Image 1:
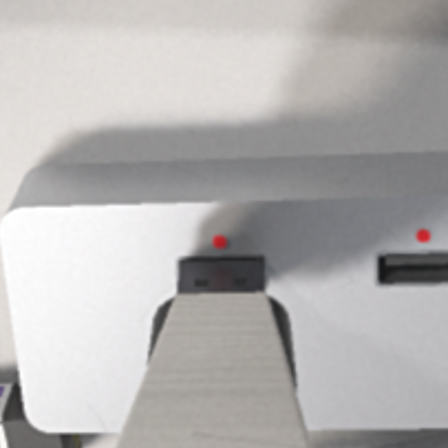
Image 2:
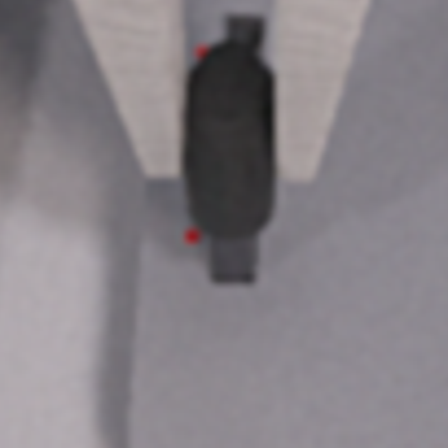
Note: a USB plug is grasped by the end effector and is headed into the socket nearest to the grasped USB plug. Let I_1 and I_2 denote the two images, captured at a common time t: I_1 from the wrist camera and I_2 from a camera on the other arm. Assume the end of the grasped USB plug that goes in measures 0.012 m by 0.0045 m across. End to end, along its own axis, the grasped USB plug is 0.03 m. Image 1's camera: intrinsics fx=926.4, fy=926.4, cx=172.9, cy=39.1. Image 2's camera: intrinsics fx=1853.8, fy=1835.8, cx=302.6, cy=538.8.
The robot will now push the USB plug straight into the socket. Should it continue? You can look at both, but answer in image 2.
Yes. It's lined up and straight, so guide it straight in.
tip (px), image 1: (221, 273)
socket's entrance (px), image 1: (221, 273)
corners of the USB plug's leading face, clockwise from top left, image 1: (178, 261), (263, 258), (265, 286), (180, 288)
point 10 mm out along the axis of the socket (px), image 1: (220, 315)
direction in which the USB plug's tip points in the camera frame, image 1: [0.06, -0.31, 0.95]
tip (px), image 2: (234, 237)
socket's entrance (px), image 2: (235, 238)
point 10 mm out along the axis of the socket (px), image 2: (233, 190)
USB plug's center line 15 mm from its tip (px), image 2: (232, 163)
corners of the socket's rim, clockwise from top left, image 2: (217, 196), (256, 197), (253, 282), (213, 281)
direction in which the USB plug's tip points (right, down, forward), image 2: [-0.01, 0.42, 0.91]
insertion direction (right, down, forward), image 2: [-0.01, 0.41, 0.91]
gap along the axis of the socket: 0.2 mm
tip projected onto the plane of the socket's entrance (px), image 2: (234, 238)
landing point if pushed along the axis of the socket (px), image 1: (221, 273)
